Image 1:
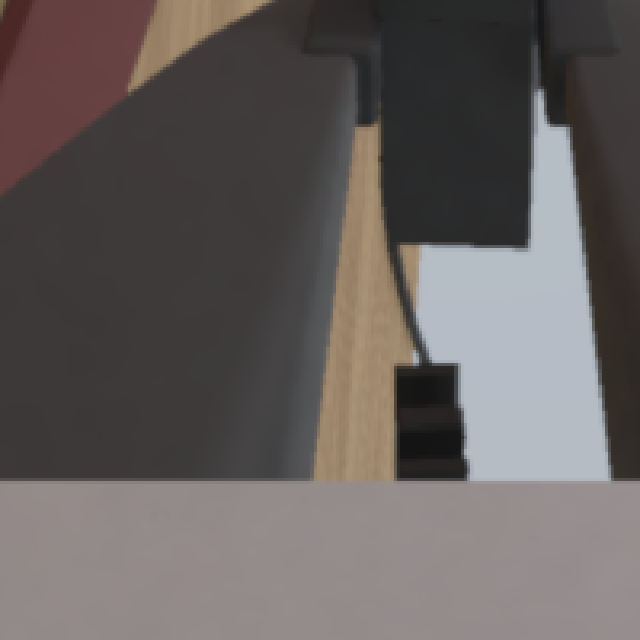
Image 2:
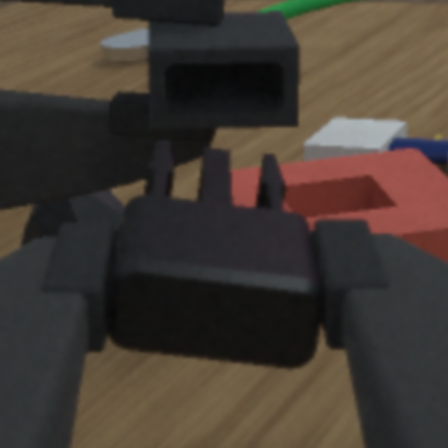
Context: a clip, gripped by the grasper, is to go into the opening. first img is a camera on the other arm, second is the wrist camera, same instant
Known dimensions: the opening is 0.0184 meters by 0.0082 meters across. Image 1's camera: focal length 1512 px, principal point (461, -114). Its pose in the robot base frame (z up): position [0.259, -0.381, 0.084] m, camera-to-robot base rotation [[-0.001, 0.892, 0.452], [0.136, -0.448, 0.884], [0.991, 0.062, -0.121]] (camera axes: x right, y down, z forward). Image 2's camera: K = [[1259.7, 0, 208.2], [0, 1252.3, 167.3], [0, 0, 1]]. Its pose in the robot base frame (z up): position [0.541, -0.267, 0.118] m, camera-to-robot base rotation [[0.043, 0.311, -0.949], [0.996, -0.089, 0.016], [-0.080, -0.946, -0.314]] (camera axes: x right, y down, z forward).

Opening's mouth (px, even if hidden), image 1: (467, 172)
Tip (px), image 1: (430, 415)
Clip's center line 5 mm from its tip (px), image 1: (429, 450)
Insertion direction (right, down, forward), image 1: [-0.01, -0.89, -0.45]
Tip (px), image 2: (213, 172)
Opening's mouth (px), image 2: (224, 88)
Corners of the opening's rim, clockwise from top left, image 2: (164, 64), (283, 61), (283, 112), (165, 115)
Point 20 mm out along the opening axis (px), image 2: (232, 123)
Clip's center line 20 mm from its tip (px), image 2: (213, 228)
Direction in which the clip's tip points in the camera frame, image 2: [0.00, -0.33, 0.94]
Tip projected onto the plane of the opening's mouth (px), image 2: (204, 114)
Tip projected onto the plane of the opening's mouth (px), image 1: (423, 190)

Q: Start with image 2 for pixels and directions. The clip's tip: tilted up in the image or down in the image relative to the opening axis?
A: Up

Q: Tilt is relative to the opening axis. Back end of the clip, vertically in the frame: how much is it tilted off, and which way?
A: 1.6°, down

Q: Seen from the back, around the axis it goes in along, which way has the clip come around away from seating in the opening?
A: Clockwise

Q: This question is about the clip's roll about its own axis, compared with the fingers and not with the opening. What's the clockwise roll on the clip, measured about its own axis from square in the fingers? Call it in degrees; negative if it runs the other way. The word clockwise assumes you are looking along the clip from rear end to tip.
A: 8.3

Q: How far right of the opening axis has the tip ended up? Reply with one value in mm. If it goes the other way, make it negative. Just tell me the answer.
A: -3.1

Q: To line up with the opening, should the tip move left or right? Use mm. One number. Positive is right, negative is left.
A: 3.1

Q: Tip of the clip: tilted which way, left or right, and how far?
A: 2.3° to the right

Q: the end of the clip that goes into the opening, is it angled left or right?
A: right

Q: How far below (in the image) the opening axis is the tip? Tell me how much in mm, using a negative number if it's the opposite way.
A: 4.1

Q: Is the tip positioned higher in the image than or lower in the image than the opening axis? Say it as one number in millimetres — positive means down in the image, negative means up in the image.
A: 4.1

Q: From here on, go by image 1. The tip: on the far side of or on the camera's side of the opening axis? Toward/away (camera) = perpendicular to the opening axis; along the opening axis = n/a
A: Camera's side

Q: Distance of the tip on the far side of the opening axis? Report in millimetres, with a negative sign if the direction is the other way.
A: -2.8
